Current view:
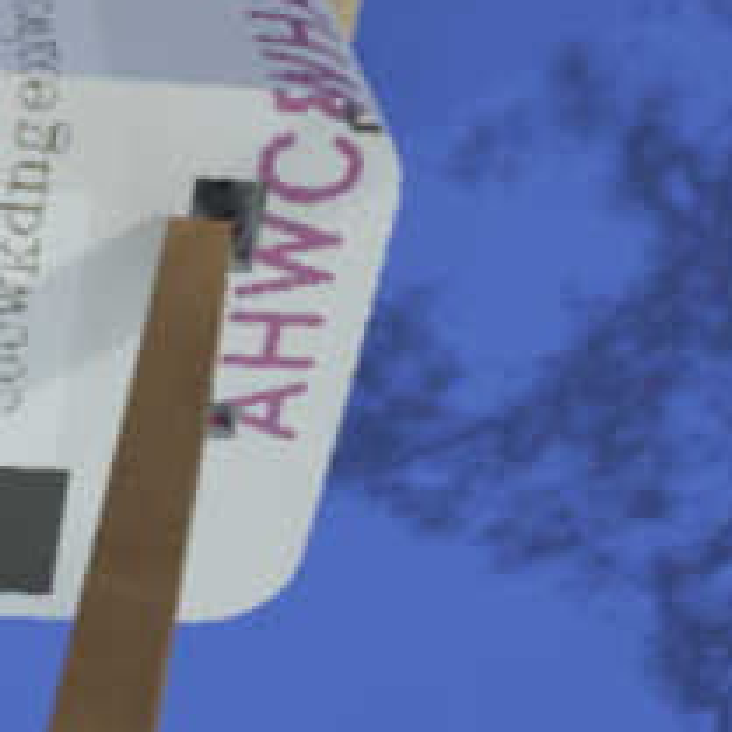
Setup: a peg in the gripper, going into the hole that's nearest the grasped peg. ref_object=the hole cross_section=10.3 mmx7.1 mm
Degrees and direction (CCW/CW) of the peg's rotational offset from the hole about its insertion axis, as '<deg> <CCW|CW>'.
5 CCW
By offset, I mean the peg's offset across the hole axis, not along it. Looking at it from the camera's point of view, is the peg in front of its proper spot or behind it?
behind
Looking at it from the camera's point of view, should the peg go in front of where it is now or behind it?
front
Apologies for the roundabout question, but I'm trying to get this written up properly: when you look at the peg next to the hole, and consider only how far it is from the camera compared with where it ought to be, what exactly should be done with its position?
Move it closer to the camera
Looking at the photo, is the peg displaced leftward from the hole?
Yes
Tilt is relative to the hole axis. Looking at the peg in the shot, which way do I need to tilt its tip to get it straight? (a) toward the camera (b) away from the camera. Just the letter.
a
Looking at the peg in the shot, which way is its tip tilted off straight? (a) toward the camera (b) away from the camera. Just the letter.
b
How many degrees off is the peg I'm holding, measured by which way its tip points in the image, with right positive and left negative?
10°
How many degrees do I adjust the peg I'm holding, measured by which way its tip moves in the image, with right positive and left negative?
-10°
